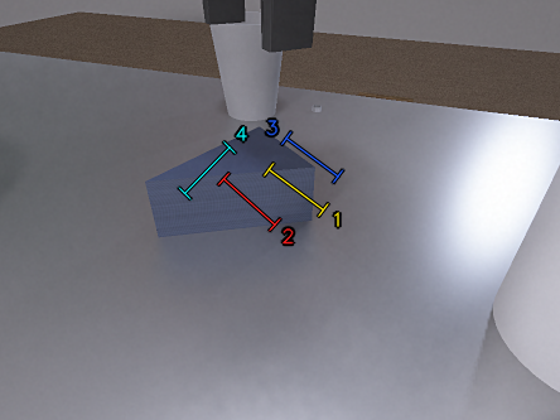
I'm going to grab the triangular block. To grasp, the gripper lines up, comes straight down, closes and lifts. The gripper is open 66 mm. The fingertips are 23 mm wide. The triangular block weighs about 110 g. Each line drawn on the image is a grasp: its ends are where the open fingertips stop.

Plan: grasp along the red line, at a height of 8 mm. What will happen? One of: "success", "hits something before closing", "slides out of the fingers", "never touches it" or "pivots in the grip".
success
